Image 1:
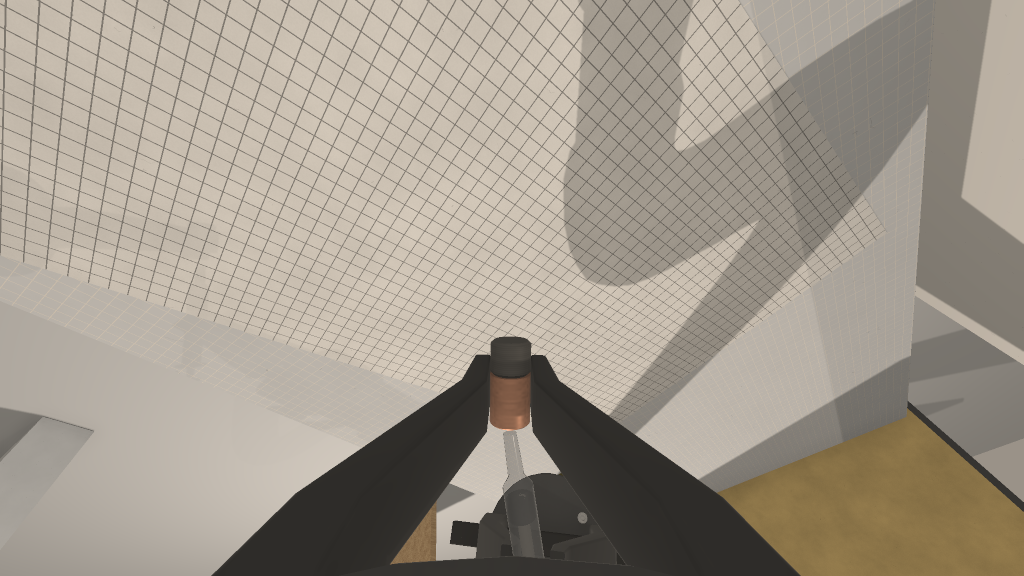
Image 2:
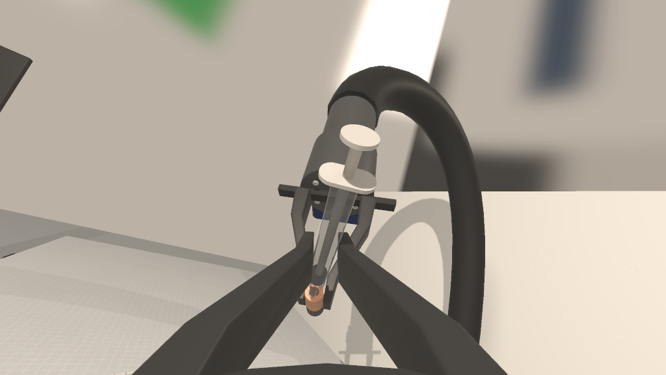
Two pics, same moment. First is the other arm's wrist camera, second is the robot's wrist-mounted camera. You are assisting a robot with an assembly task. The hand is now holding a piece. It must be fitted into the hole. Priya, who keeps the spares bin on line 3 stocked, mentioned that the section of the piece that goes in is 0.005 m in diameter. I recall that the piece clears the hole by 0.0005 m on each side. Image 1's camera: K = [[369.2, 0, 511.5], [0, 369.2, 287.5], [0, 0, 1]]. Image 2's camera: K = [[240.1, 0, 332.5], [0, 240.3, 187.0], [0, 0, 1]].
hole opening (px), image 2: (314, 291)
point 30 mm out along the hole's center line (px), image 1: (508, 520)
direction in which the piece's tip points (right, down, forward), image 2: [-0.19, 0.72, 0.67]
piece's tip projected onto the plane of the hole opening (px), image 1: (509, 415)
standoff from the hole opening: 5.3 mm
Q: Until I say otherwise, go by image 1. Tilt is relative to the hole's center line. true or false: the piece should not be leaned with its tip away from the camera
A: true
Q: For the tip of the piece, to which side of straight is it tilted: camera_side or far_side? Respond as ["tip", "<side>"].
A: ["tip", "far_side"]
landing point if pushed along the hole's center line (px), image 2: (312, 298)
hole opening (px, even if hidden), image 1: (509, 421)
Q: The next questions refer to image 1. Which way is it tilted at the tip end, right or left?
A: left
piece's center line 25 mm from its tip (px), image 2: (318, 273)
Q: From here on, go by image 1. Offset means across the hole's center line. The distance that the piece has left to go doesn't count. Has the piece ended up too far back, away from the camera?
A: Yes
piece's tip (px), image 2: (312, 294)
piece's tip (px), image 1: (509, 432)
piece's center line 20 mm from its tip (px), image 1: (519, 497)
